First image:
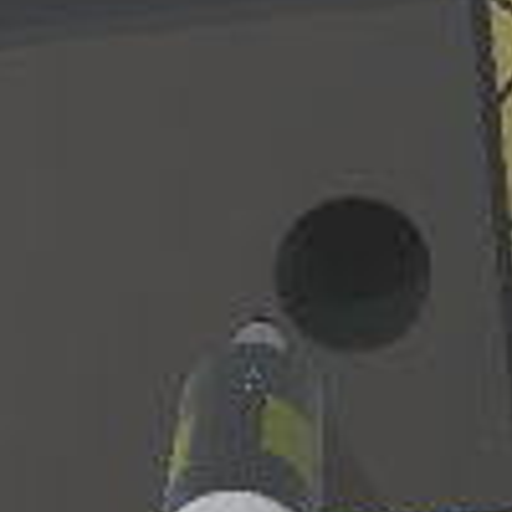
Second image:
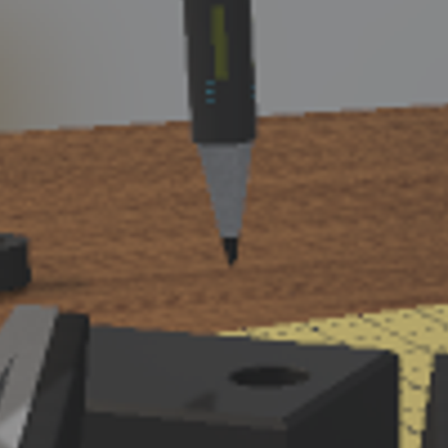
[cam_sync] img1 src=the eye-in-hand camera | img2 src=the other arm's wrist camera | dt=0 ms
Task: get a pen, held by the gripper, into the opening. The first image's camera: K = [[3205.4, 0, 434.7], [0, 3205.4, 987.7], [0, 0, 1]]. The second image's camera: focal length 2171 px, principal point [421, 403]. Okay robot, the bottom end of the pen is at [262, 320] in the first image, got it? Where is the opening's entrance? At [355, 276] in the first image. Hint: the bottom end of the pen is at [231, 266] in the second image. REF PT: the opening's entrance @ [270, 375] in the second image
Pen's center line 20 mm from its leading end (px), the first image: [252, 413]
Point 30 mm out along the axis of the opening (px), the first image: [345, 384]
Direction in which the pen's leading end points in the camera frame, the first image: [-0.01, -0.50, 0.87]
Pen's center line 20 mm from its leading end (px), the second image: [224, 135]
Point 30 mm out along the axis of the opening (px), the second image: [263, 177]
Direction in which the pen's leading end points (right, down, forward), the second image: [0.03, 0.94, 0.33]
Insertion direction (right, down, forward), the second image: [0.01, 0.96, 0.28]
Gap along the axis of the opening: 16 mm
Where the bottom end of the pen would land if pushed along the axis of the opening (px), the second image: [235, 369]
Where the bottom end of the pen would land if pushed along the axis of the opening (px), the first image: [272, 266]
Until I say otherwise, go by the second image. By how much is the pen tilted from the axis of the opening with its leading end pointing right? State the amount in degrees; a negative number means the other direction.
0.9
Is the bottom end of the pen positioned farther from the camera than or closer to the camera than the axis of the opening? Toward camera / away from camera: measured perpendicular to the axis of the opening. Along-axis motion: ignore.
Farther
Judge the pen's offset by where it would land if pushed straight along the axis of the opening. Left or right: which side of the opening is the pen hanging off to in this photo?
left
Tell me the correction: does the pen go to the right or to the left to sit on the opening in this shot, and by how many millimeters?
To the right, 5 millimeters
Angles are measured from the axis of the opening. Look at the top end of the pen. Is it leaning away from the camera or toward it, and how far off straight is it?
Toward the camera, 3.1 degrees
